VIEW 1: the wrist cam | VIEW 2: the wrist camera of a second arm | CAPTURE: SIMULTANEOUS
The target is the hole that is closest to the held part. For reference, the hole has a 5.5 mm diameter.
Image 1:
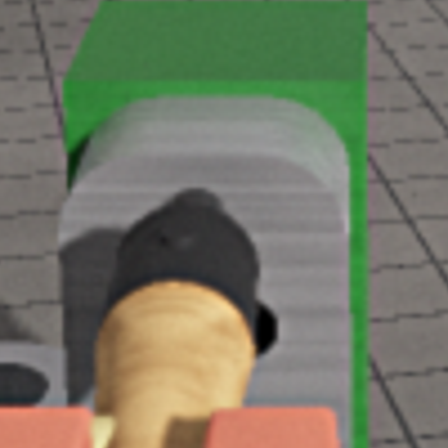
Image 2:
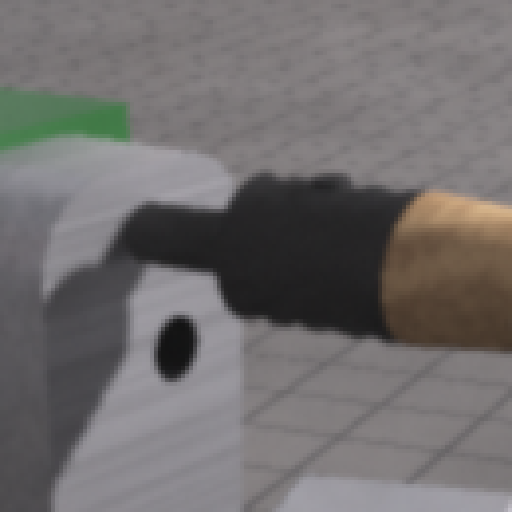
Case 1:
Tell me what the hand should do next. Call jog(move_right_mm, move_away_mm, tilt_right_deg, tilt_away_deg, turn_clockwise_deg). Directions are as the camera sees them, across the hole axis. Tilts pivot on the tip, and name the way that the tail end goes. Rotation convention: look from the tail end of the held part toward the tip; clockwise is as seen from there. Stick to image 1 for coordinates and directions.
jog(5.7, 9.3, -2, 2, 0)
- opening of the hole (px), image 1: [245, 328]
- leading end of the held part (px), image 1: [195, 214]
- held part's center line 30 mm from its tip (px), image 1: [170, 385]
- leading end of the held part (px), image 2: [144, 232]
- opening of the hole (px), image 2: [176, 348]
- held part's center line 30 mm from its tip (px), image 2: [481, 278]
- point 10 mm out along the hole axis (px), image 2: [272, 370]
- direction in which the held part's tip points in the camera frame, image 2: [-0.73, -0.26, 0.63]
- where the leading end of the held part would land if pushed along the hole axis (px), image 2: [142, 231]
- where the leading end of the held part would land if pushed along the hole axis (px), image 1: [195, 213]
